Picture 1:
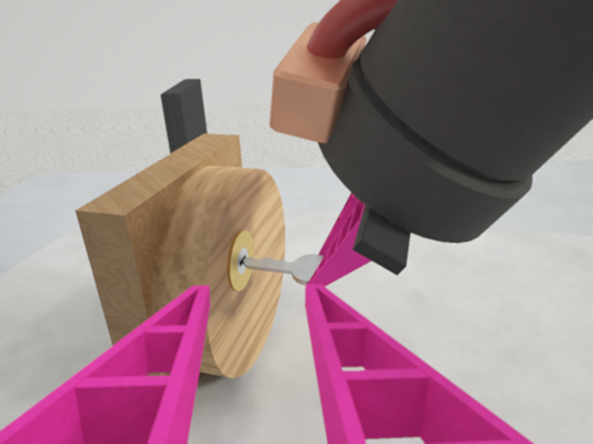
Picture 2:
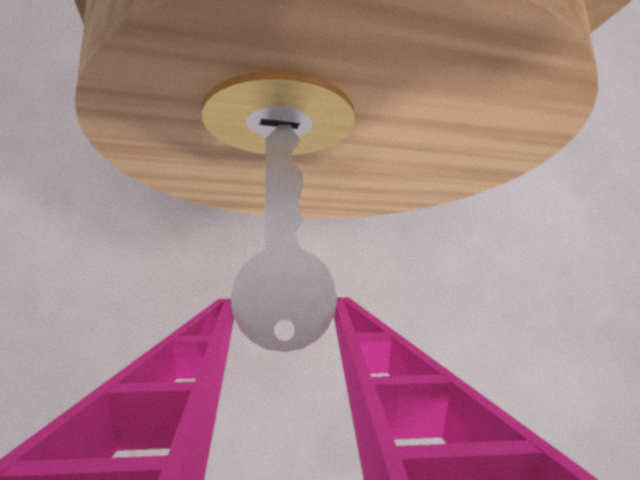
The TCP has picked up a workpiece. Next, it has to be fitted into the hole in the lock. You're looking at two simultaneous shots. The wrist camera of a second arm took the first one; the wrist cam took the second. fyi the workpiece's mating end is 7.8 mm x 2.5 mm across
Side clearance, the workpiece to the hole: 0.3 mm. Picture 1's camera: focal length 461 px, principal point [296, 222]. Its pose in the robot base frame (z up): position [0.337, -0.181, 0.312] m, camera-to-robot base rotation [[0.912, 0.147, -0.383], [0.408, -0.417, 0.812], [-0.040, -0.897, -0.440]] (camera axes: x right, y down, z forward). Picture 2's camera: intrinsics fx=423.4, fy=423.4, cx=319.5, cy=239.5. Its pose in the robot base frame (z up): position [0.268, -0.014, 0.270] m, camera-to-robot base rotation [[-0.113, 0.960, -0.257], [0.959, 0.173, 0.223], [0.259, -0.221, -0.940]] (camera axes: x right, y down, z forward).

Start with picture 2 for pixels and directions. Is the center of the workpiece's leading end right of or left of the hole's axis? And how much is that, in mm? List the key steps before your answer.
Tip at [284, 127], hole at [279, 123]
Gap along the axis ≈ 0.2 mm
Pushed straight in, it lands at [284, 127]
Its miss has a component of 4.7 px right
Scale that way ≈ 4.74 px/mm
Offset = 4.7 / 4.74 = 1.0 mm
=> 1.0 mm right
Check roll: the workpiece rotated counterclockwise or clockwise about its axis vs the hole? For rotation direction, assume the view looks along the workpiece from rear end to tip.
counterclockwise
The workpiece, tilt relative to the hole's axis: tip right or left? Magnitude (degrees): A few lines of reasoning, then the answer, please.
Tip at [284, 127]
30 mm back along its center line: [284, 266]
If it were straight, that would be at [284, 266]
The difference has a component of 0.0 px left
At about 5.08 px/mm, that's 0.0 / 5.08 = 0.0 mm
Its rear end leans asin(0.0 / 30) = 0° that way
=> 0 degrees
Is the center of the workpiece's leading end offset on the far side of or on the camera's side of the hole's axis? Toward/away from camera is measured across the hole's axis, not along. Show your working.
Picture 2: tip at [284, 127], hole at [279, 123]
Picture 1: tip at [244, 261], hole at [242, 260]
Let g be the gap along the axis, d the offset away from picture 2's camera, and s the offset to the right in picture 2
s ≈ 1.0 mm
In picture 2 it looks 0.8 mm out along the axis: 0.88 g + 0.47 d = 0.8
In picture 1 it looks 0.4 mm across the axis (down is positive): 0.73 d - 0.68 s = 0.4
Solving: g = 0.1 mm, d = 1.5 mm
=> far side
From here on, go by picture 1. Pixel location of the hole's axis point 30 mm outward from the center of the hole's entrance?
[298, 267]
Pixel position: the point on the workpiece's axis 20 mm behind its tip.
[280, 265]
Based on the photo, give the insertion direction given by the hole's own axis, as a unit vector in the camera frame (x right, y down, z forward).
[-0.96, -0.09, 0.27]
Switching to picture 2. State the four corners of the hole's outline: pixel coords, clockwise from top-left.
[260, 118], [300, 122], [297, 129], [258, 125]
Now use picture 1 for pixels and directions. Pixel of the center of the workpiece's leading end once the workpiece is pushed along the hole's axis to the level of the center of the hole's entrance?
[243, 261]
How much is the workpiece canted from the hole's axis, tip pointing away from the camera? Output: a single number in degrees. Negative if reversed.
0
